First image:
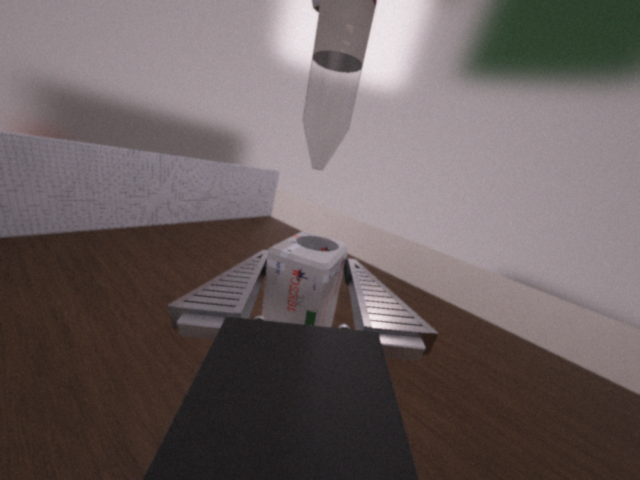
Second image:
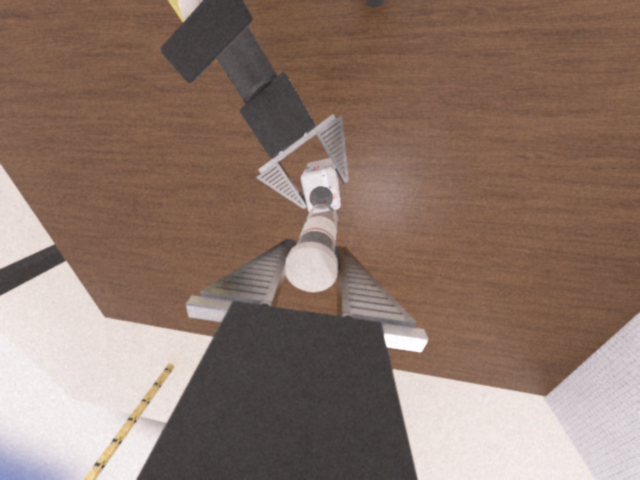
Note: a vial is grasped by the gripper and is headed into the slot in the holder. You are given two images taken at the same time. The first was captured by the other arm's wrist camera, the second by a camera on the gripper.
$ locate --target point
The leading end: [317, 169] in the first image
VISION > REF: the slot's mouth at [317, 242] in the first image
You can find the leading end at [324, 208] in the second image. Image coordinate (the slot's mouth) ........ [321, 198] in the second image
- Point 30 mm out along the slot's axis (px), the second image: [319, 207]
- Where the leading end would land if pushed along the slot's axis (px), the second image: [326, 194]
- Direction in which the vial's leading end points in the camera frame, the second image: [0.14, -0.48, 0.87]
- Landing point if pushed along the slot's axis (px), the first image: [306, 241]
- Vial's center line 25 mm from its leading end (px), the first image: [326, 121]
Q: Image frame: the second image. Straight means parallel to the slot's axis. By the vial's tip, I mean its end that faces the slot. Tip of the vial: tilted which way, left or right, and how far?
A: 3° to the right
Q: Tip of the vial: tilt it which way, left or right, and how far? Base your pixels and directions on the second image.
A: 3° to the left
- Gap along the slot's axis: 45.4 mm
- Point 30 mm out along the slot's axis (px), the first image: [325, 197]
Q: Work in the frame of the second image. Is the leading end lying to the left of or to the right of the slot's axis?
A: Right
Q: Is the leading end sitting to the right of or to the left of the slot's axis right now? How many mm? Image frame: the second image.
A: 5.4 mm right
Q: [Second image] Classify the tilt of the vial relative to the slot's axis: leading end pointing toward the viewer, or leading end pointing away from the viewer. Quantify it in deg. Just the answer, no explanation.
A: 0°
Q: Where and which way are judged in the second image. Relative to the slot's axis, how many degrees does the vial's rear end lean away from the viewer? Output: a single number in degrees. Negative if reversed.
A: 0
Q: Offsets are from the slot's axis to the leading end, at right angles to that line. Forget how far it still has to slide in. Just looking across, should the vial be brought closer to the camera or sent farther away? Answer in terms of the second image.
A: farther away
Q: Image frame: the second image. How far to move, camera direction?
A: 4.5 mm away from the camera.
